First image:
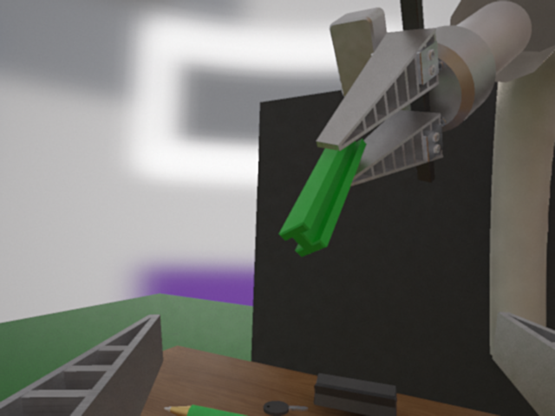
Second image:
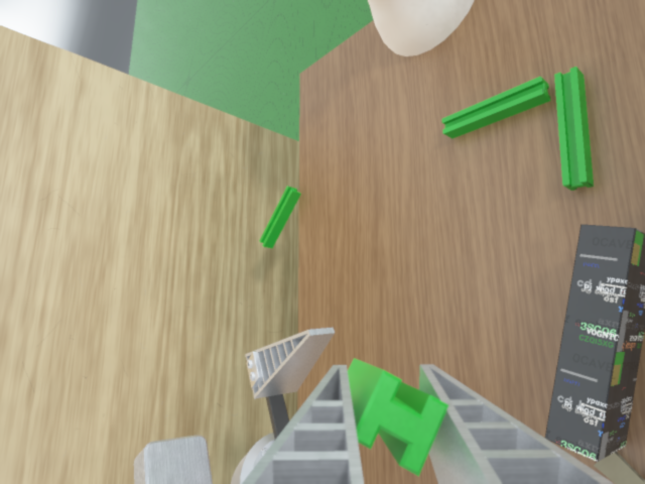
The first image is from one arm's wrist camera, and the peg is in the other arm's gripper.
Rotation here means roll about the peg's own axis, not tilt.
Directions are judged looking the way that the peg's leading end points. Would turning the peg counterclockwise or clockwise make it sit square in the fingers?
counterclockwise

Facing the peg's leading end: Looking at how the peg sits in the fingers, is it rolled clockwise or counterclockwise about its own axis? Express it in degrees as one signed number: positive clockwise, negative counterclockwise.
-28

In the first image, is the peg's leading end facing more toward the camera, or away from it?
toward

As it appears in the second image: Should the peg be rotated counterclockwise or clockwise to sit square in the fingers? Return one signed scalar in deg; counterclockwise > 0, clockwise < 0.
28
